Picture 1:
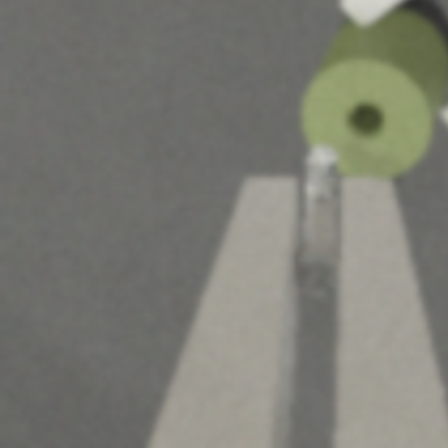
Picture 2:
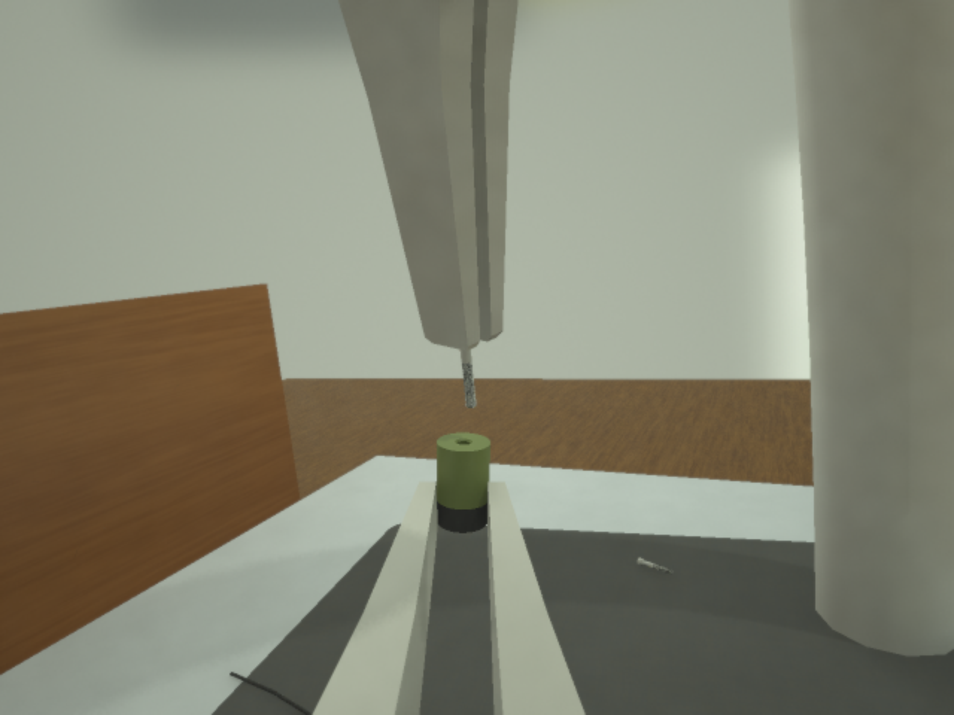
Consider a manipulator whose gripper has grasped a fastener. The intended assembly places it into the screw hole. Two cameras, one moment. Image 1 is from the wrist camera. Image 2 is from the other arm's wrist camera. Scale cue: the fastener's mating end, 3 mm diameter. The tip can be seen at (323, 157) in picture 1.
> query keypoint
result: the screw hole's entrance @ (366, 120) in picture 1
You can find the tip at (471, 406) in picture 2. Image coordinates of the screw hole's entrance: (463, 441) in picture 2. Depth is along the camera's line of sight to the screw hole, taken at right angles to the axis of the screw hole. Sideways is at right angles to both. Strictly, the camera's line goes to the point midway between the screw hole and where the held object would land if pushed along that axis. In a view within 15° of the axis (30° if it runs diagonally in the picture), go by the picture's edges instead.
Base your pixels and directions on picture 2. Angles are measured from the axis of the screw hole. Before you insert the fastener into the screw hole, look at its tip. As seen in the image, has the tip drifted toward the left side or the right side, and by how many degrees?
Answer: The right side, 7 degrees
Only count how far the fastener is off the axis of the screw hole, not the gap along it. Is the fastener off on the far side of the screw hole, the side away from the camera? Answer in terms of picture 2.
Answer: Yes
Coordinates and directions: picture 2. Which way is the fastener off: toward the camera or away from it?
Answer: Away from the camera, 2.4 mm.
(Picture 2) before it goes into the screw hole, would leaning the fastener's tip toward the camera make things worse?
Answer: no
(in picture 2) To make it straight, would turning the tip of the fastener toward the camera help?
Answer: Yes
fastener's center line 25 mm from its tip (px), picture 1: (318, 270)
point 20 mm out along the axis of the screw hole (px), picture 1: (332, 200)
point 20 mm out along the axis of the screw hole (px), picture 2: (464, 372)
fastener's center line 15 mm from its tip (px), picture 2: (466, 356)
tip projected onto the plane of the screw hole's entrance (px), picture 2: (470, 438)
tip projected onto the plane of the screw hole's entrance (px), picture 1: (340, 120)
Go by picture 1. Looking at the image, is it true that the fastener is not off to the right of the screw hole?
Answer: Yes
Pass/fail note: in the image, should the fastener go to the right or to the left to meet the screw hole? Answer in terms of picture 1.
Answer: To the right
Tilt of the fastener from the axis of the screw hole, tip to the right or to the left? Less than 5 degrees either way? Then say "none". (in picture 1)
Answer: left
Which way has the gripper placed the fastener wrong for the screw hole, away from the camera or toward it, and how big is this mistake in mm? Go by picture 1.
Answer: Away from the camera, 1.3 mm.
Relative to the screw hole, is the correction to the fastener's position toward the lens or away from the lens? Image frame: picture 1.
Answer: Toward the lens
